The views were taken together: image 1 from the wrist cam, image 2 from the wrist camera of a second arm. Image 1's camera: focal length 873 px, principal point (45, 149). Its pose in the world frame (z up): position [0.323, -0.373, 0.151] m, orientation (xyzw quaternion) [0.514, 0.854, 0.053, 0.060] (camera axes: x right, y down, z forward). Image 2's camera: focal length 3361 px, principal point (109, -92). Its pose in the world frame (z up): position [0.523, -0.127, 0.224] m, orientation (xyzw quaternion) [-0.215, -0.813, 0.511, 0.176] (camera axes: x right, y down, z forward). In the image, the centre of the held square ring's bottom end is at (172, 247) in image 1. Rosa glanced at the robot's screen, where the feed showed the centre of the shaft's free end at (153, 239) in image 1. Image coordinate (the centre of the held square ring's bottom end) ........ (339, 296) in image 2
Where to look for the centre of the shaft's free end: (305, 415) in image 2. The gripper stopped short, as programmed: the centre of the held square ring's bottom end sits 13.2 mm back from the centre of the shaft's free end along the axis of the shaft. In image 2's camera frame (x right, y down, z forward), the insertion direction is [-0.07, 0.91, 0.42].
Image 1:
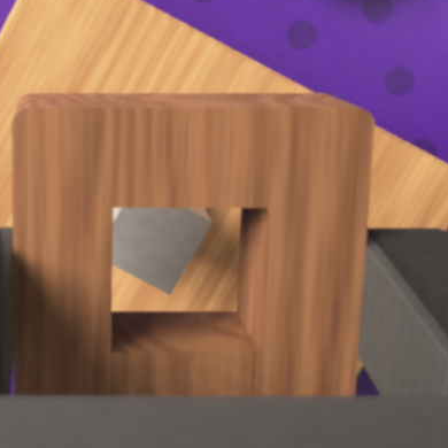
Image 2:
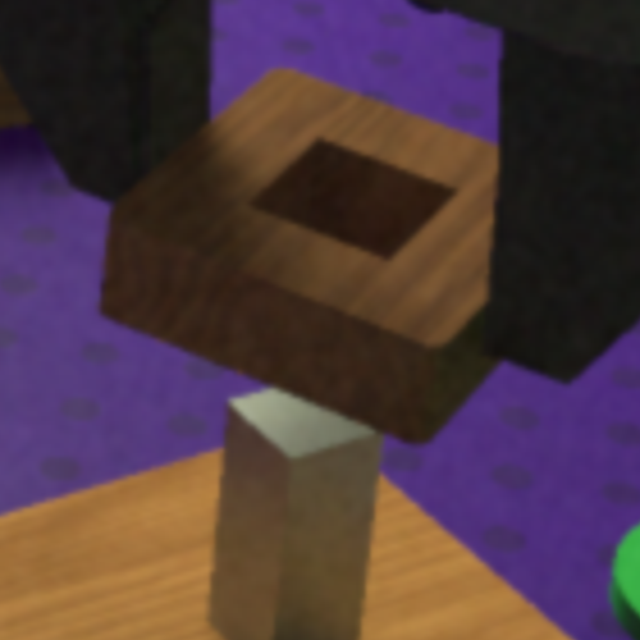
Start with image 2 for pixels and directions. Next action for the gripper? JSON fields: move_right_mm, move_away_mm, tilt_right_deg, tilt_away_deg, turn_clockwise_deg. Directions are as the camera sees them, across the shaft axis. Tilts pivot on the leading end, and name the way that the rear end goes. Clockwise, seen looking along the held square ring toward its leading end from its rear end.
{"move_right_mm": -2.1, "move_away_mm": -1.8, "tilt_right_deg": -2, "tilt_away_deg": 3, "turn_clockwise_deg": 28}

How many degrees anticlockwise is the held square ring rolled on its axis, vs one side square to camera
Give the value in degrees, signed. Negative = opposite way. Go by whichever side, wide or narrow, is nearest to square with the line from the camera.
-22
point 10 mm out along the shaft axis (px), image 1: (159, 260)
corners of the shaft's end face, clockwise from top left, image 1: (135, 181), (212, 221), (170, 295), (94, 255)
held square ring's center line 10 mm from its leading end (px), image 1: (185, 276)
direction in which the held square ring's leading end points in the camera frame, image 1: [0.00, -0.19, 0.98]
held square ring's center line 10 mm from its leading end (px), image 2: (351, 211)
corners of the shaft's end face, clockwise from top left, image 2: (227, 401), (319, 374), (384, 429), (291, 458)
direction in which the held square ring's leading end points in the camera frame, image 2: [-0.09, 0.88, 0.47]
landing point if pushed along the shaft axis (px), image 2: (327, 408)
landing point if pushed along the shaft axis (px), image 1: (162, 220)
